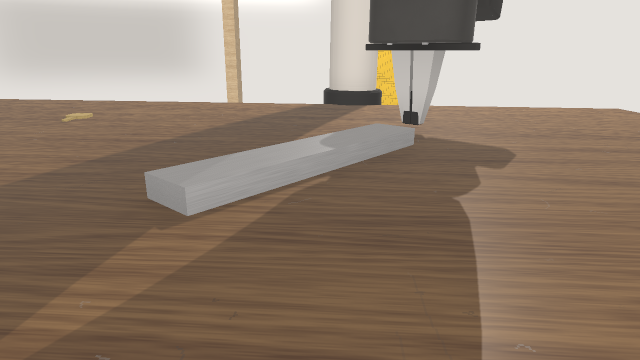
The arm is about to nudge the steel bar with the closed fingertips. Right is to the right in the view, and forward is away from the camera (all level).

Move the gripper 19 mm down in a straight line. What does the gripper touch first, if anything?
The table
